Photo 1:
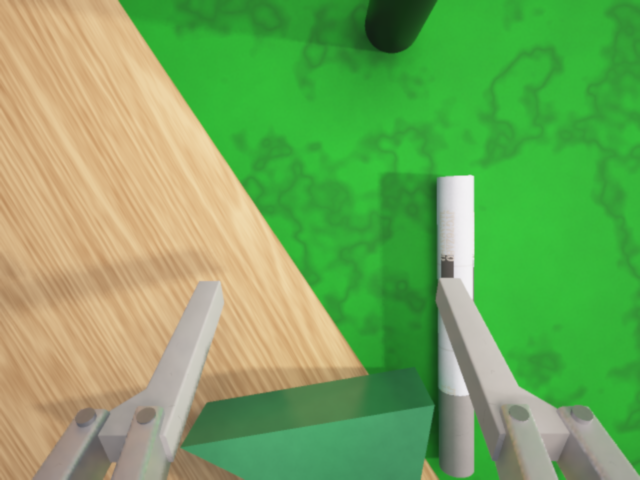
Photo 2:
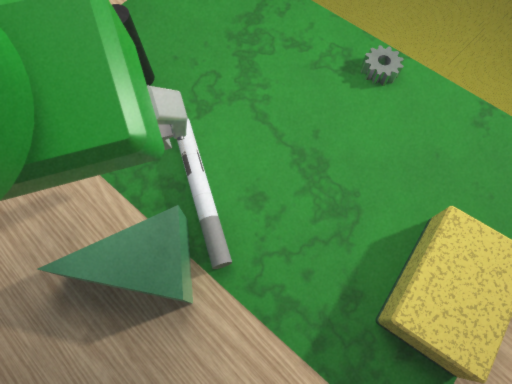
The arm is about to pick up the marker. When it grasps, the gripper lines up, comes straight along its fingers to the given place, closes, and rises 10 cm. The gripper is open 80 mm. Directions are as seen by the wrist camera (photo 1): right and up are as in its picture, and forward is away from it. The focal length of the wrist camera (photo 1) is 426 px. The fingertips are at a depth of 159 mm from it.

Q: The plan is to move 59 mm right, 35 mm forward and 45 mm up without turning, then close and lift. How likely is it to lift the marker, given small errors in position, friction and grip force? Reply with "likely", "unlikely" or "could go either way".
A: likely

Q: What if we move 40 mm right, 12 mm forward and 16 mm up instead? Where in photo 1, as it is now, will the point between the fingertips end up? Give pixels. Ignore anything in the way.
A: (429, 248)

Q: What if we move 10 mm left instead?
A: (302, 291)
